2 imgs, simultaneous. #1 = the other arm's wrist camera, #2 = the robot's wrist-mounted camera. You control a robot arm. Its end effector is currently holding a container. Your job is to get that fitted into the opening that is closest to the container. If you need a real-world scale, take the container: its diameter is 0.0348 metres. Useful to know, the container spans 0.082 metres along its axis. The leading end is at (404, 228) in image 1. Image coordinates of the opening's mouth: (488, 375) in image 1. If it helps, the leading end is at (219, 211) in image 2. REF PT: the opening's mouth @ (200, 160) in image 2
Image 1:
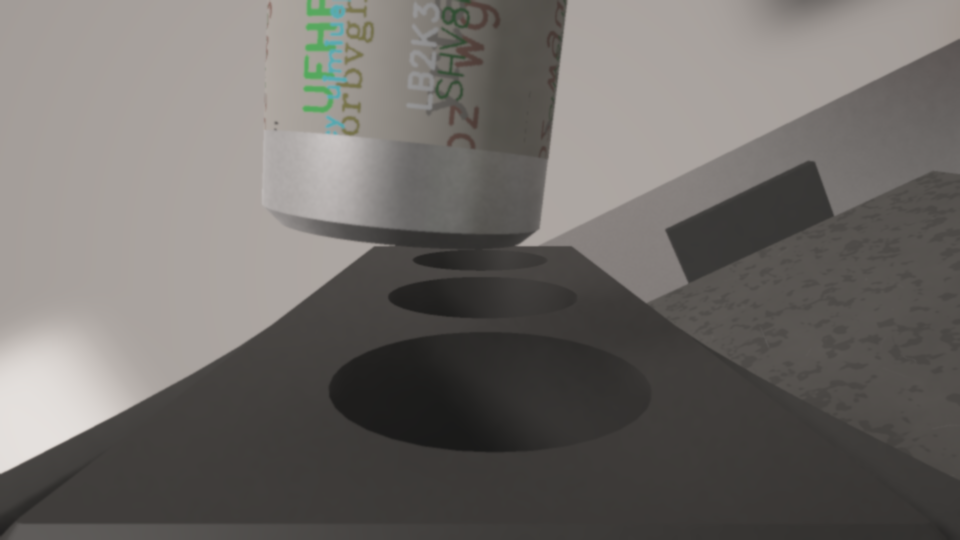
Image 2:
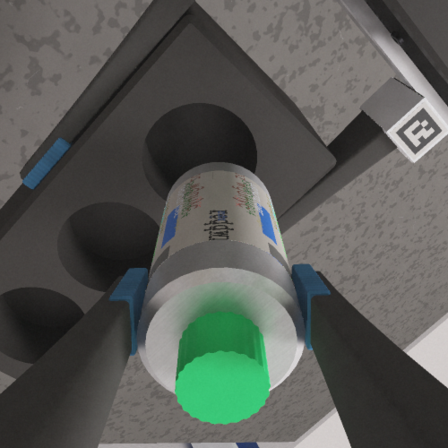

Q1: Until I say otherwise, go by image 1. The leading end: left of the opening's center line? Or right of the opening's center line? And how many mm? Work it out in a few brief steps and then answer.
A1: Leading end at (404, 228), opening at (488, 375)
Gap along the axis ≈ 18.5 mm
Pushed straight in, it lands at (407, 364)
Its miss has a component of 81.7 px left
Scale that way ≈ 7.6 px/mm
Offset = 81.7 / 7.6 = 10.8 mm
=> 10.8 mm left

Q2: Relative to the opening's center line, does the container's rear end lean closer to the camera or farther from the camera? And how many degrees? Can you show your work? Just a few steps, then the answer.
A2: Leading end at (404, 228)
20 mm back along its center line: (416, 67)
If it were straight, that would be at (400, 67)
The difference has a component of 0.4 px closer to the camera
At about 1.54 px/mm, that's 0.4 / 1.54 = 0.3 mm
Its rear end leans asin(0.3 / 20) = 1° that way, so its leading end points farther from the camera
=> 1 deg closer

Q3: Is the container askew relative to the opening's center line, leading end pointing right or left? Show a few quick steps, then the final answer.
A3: Leading end at (404, 228)
20 mm back along its center line: (416, 67)
If it were straight, that would be at (400, 67)
The difference has a component of 15.9 px right
At about 8.13 px/mm, that's 15.9 / 8.13 = 2.0 mm
Its rear end leans asin(2.0 / 20) = 6° that way, so its leading end points left
=> left

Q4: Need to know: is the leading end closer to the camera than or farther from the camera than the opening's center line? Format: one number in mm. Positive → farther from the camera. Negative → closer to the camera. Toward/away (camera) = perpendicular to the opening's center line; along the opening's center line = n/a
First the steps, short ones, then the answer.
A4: Image 1: leading end at (404, 228), opening at (488, 375)
Image 2: leading end at (219, 211), opening at (200, 160)
Let g be the gap along the axis, d the offset away from image 1's camera, and s the offset to the right in image 1
s ≈ -10.8 mm
In image 1 it looks 18.6 mm out along the axis: 0.94 g + 0.35 d + 0.03 s = 18.6
In image 2 it looks 4.1 mm across the axis (right is positive): -0.72 d - 0.7 s = 4.1
Solving: g = 18.3 mm, d = 4.8 mm
=> 4.8

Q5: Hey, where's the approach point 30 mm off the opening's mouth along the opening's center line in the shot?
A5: (490, 135)

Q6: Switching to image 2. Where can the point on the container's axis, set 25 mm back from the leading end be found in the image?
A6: (219, 245)

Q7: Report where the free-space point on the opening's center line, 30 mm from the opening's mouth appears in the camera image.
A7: (204, 197)

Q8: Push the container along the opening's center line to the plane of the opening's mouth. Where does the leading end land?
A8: (215, 187)

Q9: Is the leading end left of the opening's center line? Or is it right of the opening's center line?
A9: right
